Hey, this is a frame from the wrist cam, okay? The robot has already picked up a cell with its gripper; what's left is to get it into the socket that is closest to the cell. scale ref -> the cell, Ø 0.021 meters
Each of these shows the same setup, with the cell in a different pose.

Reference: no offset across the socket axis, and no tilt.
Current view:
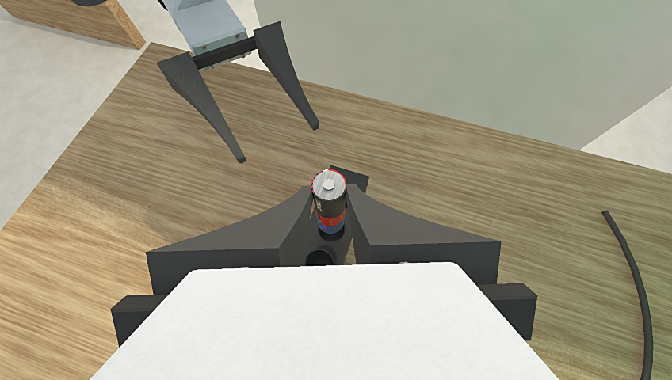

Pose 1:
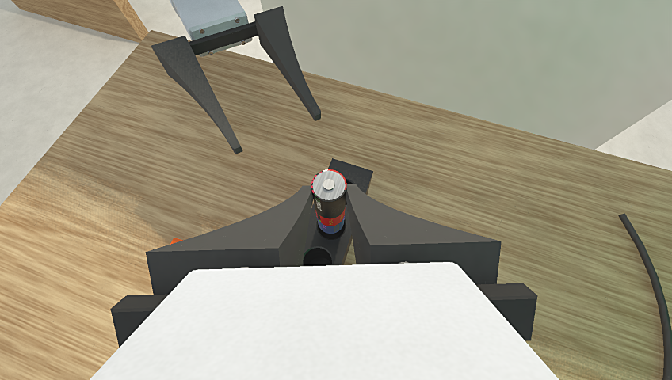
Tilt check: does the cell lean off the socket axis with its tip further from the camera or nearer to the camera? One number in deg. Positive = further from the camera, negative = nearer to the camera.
0
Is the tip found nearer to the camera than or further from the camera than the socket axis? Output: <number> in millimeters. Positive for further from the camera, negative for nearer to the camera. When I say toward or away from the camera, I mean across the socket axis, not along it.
2
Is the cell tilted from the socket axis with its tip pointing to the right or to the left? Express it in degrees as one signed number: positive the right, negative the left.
0
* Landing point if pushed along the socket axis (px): (331, 222)

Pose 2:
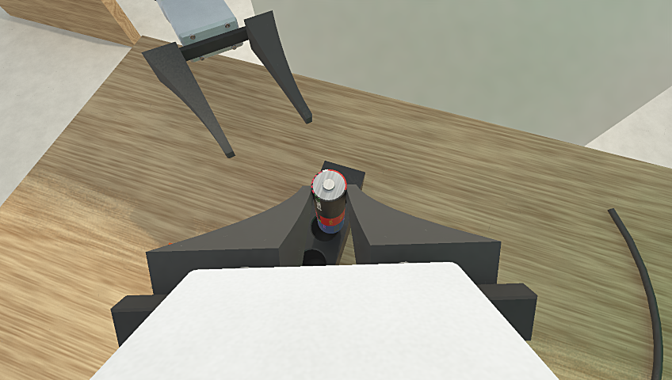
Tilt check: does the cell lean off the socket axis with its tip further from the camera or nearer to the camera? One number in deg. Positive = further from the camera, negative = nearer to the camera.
0
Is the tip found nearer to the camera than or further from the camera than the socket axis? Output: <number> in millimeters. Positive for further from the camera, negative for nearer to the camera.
2
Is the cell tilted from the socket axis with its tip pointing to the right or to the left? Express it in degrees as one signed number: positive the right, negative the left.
0
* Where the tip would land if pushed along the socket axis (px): (331, 224)

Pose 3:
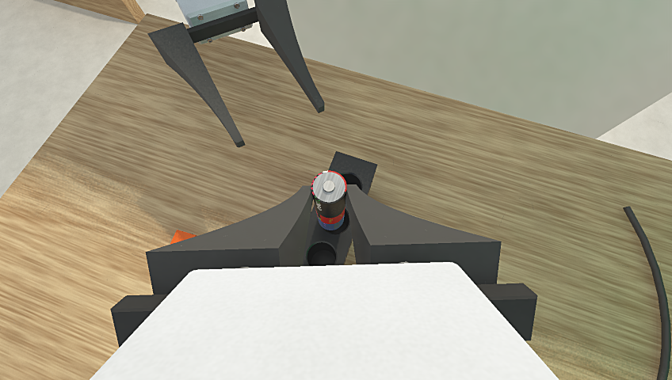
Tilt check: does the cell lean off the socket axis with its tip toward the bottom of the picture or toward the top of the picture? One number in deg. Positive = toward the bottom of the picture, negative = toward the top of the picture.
0
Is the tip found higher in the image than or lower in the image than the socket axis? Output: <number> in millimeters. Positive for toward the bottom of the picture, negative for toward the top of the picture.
-1
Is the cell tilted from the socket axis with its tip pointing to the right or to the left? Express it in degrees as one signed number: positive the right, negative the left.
0
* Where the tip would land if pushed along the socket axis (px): (331, 218)

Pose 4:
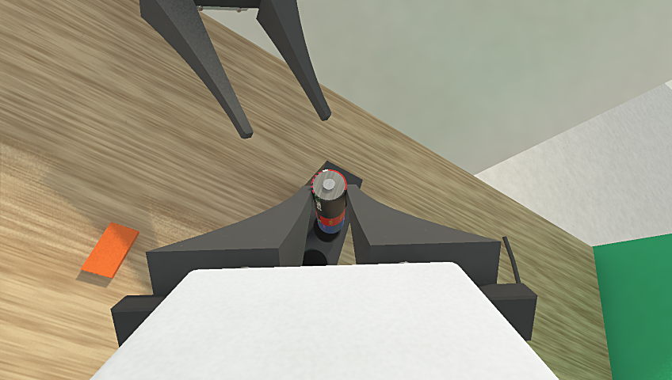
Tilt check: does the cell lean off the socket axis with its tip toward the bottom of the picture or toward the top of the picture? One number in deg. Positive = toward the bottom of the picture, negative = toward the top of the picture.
1
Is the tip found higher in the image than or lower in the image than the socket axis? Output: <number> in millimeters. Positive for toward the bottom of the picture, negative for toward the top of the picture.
-3
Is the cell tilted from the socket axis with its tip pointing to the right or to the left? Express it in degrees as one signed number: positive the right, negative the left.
25
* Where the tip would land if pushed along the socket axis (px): (326, 223)

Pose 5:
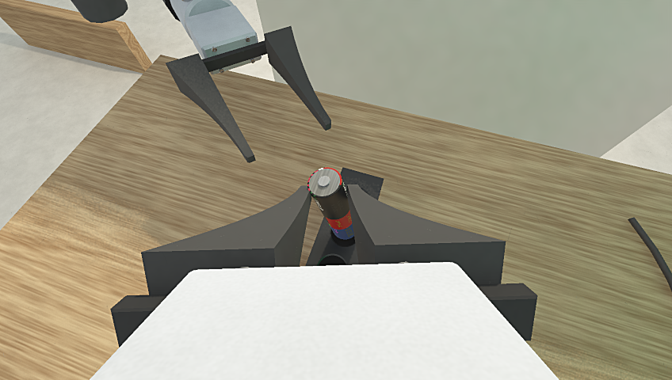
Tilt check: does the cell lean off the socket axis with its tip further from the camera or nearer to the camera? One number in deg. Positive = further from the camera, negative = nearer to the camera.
-1
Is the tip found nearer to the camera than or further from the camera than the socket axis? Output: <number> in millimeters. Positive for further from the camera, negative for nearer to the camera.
2
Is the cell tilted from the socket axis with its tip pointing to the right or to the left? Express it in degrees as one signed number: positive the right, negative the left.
12
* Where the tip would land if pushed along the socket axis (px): (345, 230)

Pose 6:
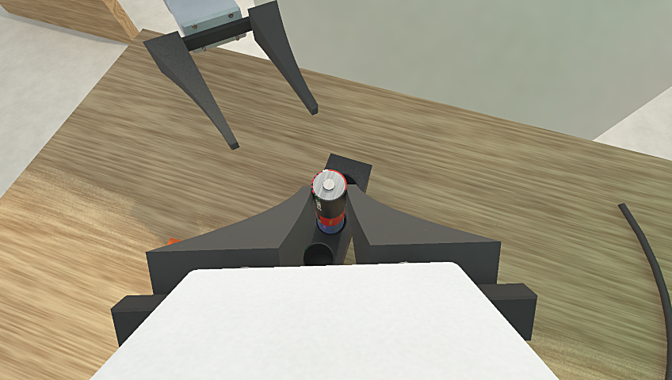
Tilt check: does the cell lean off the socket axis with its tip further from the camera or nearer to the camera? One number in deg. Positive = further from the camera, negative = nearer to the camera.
0
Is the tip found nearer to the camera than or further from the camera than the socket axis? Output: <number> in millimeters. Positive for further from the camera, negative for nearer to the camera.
0
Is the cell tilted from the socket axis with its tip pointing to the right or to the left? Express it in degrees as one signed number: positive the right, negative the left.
0
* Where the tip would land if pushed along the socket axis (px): (330, 221)

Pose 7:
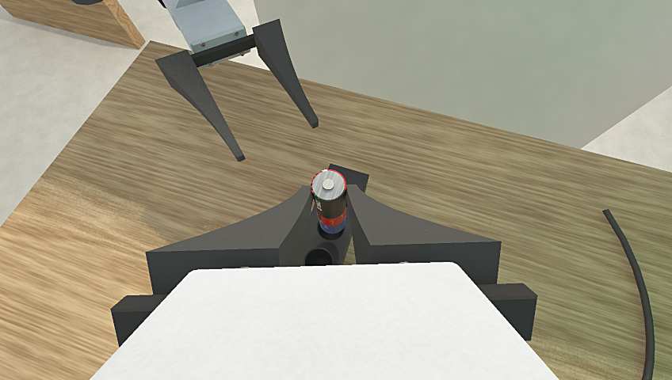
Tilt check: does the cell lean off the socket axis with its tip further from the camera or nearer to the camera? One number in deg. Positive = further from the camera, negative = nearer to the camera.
0
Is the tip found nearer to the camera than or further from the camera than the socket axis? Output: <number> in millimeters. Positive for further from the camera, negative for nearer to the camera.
-1
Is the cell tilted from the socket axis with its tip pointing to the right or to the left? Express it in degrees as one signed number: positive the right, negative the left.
1
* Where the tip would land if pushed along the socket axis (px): (332, 227)
